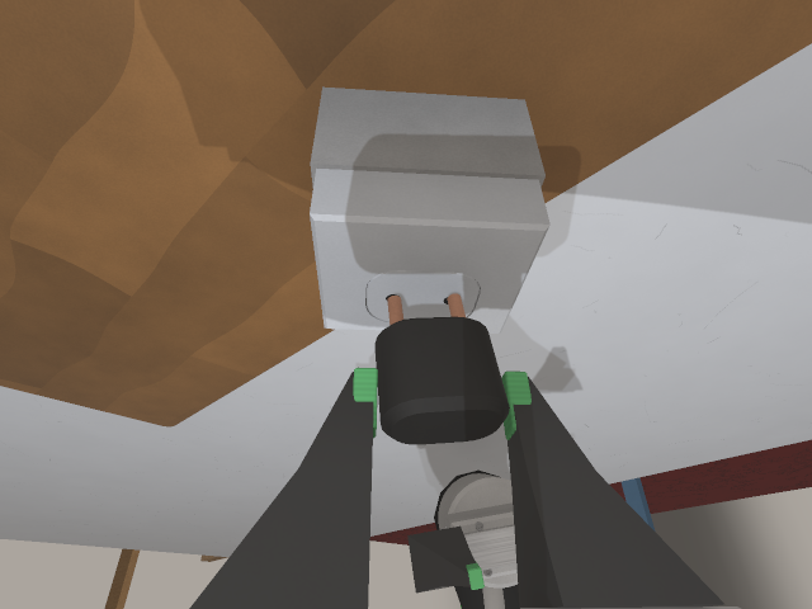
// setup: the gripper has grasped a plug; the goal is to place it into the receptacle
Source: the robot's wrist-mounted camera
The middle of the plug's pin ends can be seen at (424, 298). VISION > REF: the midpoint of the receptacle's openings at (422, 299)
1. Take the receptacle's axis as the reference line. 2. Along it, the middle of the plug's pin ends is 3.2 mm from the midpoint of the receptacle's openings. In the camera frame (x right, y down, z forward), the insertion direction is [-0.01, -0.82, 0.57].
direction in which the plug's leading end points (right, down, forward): [-0.10, -0.74, 0.66]
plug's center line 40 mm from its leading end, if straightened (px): (429, 420)
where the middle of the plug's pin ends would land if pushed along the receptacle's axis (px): (423, 290)

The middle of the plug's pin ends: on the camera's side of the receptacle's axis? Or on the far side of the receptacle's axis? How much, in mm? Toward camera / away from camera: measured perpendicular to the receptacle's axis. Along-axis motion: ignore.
camera's side, 5 mm

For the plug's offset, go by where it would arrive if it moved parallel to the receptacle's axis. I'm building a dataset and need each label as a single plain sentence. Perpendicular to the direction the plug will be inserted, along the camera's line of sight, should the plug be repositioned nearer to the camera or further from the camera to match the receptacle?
It should be repositioned further from the camera.

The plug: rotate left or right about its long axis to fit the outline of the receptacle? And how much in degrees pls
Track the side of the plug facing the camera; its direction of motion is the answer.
0°

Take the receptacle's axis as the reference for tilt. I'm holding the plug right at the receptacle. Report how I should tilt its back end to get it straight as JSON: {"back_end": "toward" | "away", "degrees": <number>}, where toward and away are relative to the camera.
{"back_end": "away", "degrees": 7}

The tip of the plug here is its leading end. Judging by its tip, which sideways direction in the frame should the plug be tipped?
Right

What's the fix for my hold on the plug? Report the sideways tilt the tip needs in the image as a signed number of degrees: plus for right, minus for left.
6°
